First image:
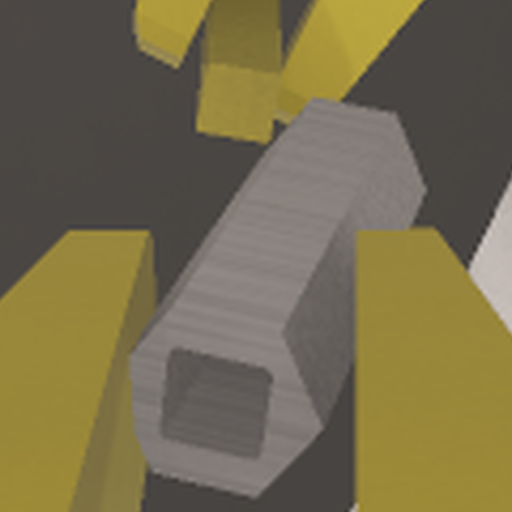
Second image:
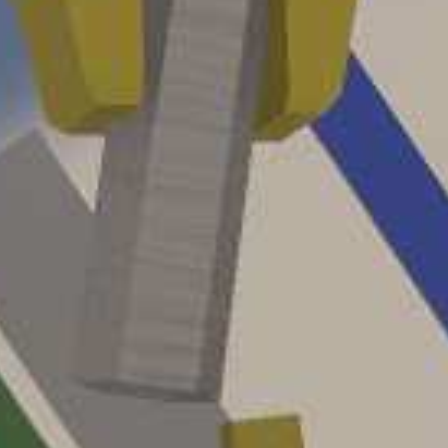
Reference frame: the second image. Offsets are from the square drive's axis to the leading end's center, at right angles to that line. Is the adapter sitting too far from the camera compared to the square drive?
Yes
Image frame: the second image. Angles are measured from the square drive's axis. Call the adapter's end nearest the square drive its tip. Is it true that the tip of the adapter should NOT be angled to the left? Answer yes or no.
yes
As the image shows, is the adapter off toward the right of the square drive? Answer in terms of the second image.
No
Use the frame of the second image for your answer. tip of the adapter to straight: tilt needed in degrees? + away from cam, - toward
+2°
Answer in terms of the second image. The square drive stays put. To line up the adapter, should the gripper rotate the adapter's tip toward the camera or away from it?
Rotate the tip 2° away from the camera.
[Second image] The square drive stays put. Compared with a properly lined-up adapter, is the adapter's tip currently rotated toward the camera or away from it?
The tip is rotated 2° toward the camera.
